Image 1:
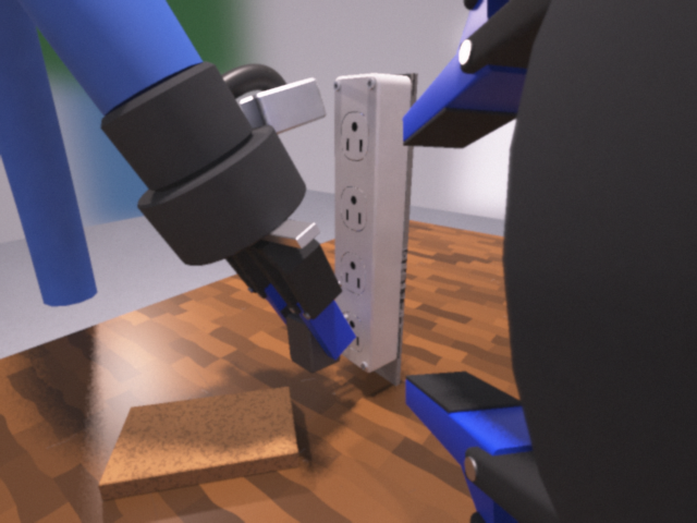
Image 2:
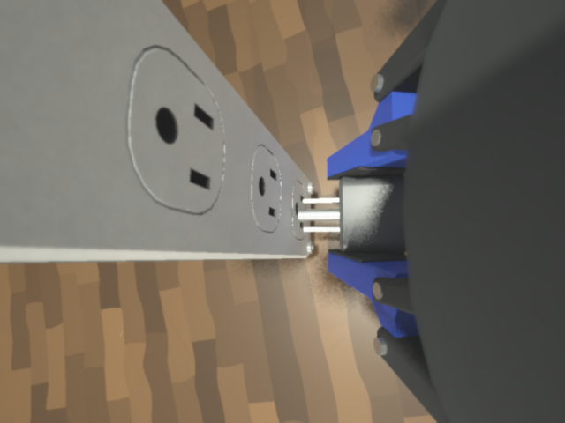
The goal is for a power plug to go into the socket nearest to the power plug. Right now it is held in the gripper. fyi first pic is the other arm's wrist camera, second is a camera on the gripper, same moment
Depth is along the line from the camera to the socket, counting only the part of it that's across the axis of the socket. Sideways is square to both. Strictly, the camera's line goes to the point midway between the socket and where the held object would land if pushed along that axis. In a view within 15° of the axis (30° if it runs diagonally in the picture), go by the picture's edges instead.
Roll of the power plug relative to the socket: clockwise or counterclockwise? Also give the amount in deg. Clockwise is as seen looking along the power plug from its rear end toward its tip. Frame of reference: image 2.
Counterclockwise, 8°
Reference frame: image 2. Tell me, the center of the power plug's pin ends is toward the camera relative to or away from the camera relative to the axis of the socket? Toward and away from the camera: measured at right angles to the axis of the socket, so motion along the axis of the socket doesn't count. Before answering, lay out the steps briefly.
Image 2: tip at (301,215), socket at (299,210)
Image 1: tip at (347,324), socket at (352,331)
Let g be the gap along the axis, d the offset away from image 2's camera, and s the offset downward in image 2
s ≈ 2.1 mm
In image 2 it looks 0.7 mm out along the axis: 0.98 g + 0.22 d = 0.7
In image 1 it looks -5.6 mm across the axis (down is positive): 0.88 d - 0.48 s = -5.6
Solving: g = 1.9 mm, d = -5.2 mm
=> Toward
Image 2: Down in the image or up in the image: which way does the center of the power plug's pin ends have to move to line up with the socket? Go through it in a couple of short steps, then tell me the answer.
Tip at (301,215), socket at (299,210)
Gap along the axis ≈ 1.9 mm
Pushed straight in, it lands at (297,215)
Its miss has a component of 4.6 px down in the image
Scale that way ≈ 2.22 px/mm
Offset = 4.6 / 2.22 = 2.1 mm
=> Up
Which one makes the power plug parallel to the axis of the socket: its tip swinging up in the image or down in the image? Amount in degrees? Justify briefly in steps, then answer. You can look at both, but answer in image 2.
Tip at (301,215)
30 mm back along its center line: (372,214)
If it were straight, that would be at (372,214)
The difference has a component of 0.2 px up in the image
At about 2.4 px/mm, that's 0.2 / 2.4 = 0.1 mm
Its rear end leans asin(0.1 / 30) = 0° that way
=> 0°
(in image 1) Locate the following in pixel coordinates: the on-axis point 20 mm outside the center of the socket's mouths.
(330,340)
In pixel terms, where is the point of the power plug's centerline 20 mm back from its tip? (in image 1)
(325,333)
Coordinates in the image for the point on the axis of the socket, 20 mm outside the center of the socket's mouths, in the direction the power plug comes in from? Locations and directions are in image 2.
(344,210)
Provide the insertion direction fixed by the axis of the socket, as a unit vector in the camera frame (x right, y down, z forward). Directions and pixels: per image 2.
[-0.96, 0.01, 0.26]
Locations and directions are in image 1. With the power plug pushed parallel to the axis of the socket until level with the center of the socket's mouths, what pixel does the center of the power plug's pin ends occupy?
(349,324)
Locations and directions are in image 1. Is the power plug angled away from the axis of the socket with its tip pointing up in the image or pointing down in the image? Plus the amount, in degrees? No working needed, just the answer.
0°
